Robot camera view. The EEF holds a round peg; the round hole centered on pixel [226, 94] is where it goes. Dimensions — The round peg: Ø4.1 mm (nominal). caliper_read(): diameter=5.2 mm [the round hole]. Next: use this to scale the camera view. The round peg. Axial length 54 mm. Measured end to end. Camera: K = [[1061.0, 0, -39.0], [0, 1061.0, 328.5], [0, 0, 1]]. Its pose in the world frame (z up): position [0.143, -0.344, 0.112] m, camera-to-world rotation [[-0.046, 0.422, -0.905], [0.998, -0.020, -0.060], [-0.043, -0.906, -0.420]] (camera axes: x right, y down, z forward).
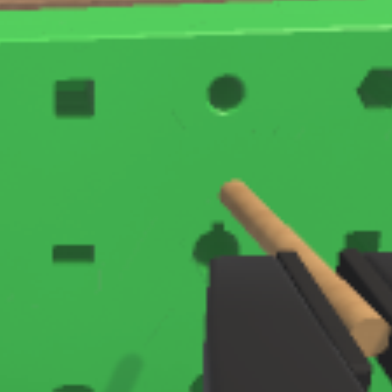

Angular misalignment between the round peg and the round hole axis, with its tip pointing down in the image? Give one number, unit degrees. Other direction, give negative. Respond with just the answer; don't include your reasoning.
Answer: 3
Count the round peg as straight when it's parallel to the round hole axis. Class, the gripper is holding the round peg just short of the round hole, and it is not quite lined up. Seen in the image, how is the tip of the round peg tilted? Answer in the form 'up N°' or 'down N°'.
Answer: down 3°
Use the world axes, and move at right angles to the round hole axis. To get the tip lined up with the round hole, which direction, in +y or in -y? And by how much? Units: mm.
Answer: 0.2 mm -y
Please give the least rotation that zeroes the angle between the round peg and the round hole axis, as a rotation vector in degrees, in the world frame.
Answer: [0, 3, -3]
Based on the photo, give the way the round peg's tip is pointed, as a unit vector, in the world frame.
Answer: [-1.00, -0.05, -0.05]
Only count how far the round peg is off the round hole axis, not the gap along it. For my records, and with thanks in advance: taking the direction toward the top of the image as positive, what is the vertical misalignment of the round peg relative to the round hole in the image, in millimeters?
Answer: -12.3 mm
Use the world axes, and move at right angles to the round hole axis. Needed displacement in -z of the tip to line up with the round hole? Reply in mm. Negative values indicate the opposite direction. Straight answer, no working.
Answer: -12.3
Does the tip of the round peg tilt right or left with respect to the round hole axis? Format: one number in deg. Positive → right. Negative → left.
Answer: -3
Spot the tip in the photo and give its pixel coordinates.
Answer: [233, 194]
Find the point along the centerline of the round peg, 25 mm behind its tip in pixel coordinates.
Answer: [283, 246]
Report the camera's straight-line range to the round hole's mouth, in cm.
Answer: 16.3 cm
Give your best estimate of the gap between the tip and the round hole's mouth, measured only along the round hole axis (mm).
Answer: 8.9
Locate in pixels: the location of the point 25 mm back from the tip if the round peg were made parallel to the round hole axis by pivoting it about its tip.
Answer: [271, 257]
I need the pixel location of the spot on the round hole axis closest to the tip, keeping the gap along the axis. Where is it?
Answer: [237, 108]
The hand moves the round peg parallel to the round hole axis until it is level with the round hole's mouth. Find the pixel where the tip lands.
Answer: [222, 176]
